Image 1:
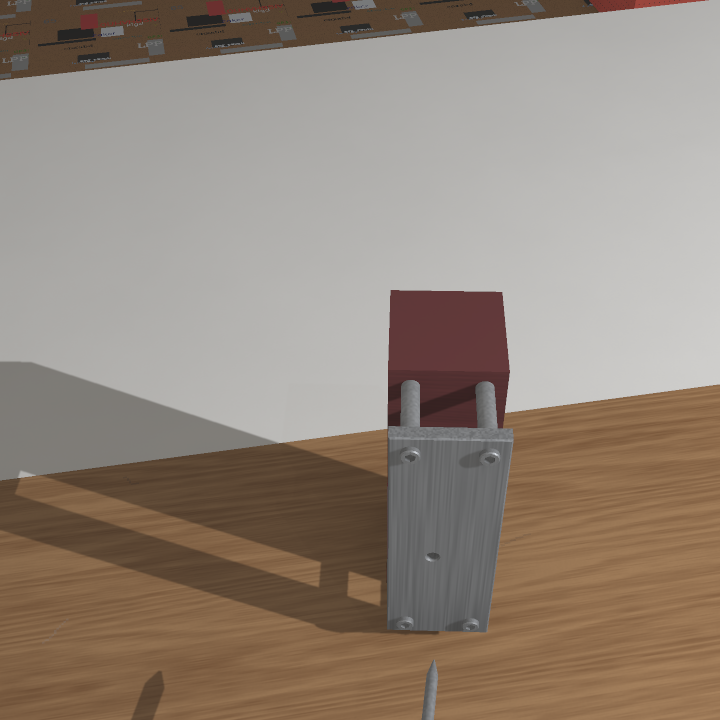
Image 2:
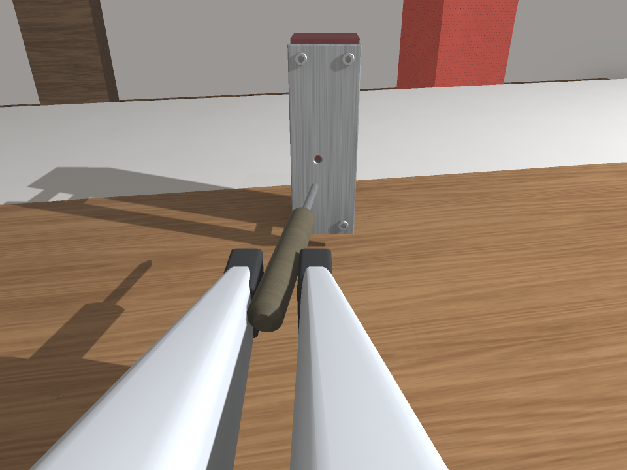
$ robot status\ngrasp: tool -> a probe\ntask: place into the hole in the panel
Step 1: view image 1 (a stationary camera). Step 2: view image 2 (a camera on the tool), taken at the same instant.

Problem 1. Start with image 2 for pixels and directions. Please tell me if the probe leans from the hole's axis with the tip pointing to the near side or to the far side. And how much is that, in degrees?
far side, 1 degree
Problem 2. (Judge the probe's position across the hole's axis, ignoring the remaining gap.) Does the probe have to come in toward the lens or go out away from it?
out
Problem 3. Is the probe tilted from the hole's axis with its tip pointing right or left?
right
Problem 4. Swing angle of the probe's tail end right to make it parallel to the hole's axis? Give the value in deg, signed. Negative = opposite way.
+6
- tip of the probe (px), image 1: (434, 660)
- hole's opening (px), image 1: (432, 557)
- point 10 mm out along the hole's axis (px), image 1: (433, 588)
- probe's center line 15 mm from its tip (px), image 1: (428, 714)
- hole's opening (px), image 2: (317, 159)
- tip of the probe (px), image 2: (316, 183)
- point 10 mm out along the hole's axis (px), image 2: (317, 166)
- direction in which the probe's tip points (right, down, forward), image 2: [0.13, -0.43, 0.89]
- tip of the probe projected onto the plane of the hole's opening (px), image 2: (317, 157)
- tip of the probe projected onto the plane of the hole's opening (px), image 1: (432, 554)
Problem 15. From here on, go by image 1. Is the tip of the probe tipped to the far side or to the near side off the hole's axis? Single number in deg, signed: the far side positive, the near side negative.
+2
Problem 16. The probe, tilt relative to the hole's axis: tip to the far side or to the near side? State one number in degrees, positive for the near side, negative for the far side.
-2
